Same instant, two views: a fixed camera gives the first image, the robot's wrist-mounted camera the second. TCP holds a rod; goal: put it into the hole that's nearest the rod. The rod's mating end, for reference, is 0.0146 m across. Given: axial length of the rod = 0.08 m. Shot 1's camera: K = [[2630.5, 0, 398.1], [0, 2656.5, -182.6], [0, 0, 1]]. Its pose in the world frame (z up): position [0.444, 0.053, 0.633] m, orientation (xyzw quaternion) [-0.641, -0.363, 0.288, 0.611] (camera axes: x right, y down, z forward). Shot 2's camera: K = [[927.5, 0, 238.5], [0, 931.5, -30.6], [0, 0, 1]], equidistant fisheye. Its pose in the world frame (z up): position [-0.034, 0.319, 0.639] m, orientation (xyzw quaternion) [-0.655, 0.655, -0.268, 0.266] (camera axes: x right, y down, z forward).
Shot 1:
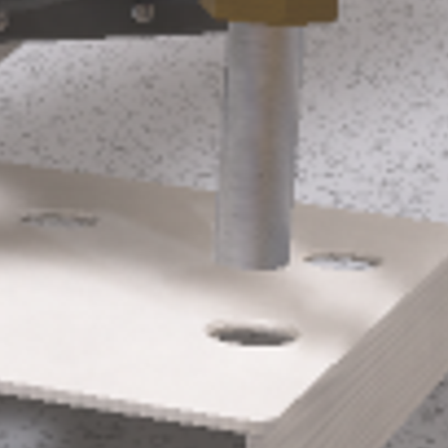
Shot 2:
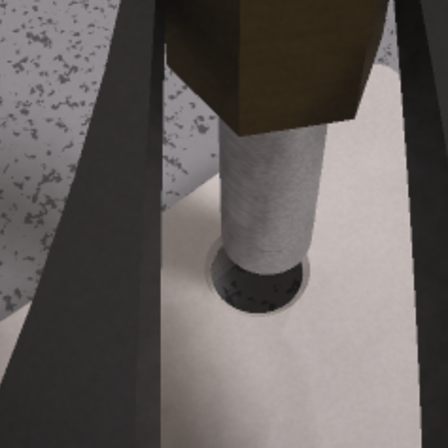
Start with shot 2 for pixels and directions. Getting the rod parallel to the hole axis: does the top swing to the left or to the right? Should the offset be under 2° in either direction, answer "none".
none
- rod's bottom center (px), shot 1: [250, 260]
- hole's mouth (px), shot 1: [252, 331]
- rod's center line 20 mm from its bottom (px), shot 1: [258, 154]
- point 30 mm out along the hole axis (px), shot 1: [263, 173]
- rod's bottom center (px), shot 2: [266, 233]
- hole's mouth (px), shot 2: [257, 268]
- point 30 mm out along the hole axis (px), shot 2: [261, 179]
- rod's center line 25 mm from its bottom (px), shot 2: [271, 148]
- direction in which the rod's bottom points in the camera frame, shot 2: [0.00, 0.70, 0.72]
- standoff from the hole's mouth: 13.7 mm
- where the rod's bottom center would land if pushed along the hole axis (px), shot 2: [264, 270]
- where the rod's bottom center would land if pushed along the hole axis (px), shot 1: [245, 332]

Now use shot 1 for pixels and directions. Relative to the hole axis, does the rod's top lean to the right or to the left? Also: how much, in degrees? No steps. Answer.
0°

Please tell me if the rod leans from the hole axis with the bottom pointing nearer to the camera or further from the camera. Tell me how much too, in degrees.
0°
